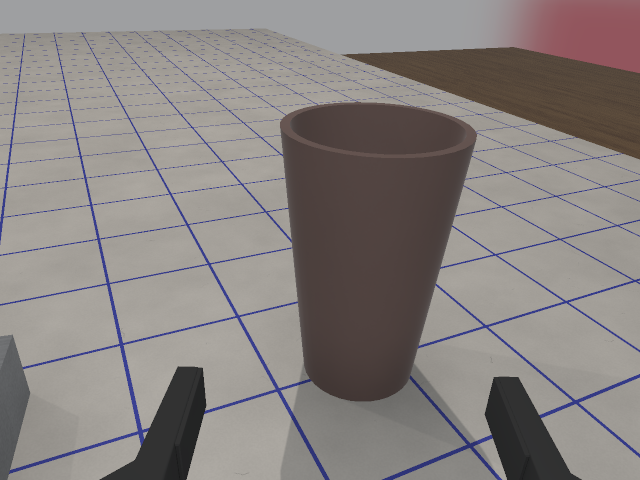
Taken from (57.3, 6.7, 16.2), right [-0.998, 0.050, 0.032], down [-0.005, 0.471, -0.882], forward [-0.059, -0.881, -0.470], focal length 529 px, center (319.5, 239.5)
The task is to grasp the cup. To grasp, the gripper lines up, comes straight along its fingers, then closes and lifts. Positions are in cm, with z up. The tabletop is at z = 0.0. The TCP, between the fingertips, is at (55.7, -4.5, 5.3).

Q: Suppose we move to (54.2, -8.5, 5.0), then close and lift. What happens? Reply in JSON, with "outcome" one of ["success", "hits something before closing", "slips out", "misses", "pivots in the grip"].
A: {"outcome": "misses"}
